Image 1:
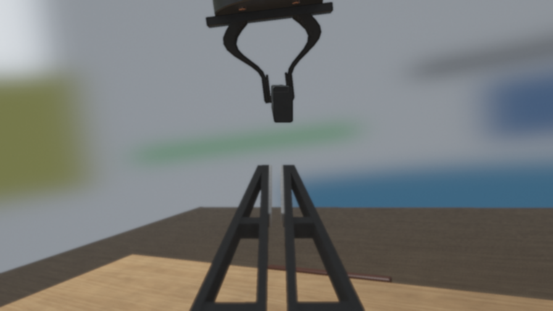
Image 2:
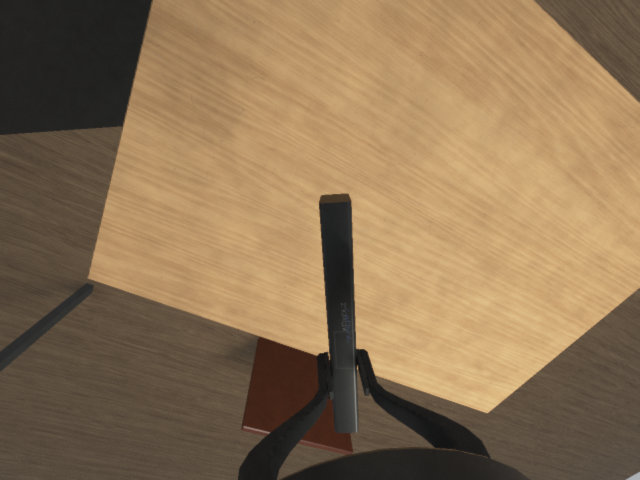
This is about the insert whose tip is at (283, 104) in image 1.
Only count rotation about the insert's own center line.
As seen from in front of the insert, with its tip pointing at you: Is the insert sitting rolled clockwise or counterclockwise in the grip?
Clockwise
